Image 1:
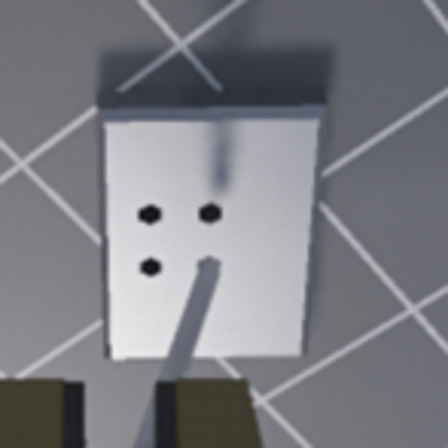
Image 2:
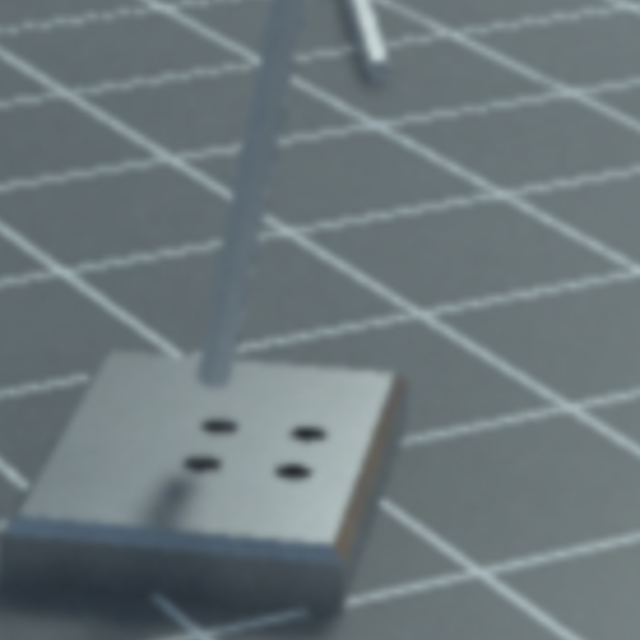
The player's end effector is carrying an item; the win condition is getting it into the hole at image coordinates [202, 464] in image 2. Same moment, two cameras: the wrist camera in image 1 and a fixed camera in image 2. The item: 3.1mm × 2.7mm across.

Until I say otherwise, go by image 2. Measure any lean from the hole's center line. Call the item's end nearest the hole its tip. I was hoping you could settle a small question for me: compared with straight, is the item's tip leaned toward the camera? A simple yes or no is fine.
No

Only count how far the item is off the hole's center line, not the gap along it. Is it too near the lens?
No

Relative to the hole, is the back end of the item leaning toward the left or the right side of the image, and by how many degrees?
Toward the right side, 8.3 degrees

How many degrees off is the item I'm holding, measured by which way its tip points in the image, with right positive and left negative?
-8.3°

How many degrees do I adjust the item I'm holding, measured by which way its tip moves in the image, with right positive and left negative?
8.3°

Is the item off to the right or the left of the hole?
It's off to the right.
